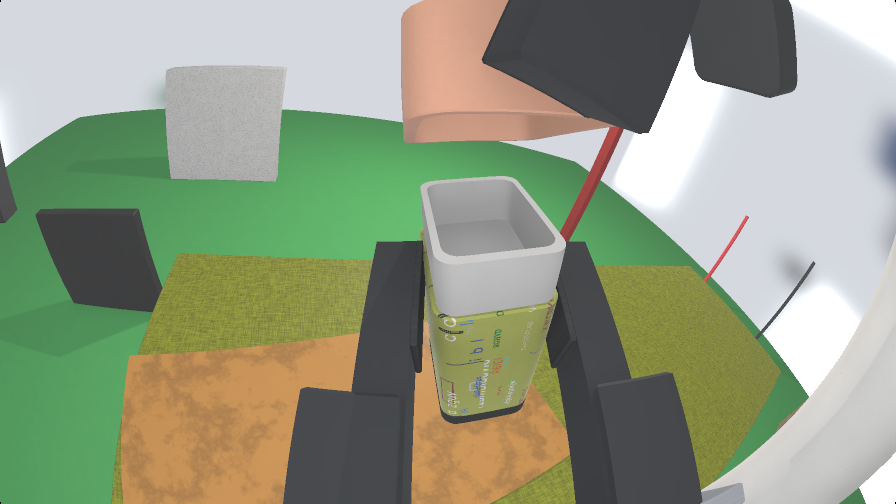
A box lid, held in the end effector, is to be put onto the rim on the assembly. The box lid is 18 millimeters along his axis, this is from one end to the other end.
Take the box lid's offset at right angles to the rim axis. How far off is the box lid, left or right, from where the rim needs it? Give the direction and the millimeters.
1.4 mm right
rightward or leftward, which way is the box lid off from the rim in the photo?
rightward
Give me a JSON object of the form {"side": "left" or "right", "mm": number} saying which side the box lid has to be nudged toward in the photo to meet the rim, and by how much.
{"side": "left", "mm": 1.4}
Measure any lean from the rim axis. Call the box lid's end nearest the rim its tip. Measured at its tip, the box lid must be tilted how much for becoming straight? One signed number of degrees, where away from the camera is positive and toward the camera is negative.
+21°
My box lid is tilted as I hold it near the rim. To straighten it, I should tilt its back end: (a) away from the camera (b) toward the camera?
b
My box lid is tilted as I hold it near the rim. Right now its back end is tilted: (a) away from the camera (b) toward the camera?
a
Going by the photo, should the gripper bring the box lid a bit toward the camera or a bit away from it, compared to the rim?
A bit away from the camera, 8.7 mm.
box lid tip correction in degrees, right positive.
-4
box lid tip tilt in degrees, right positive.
4
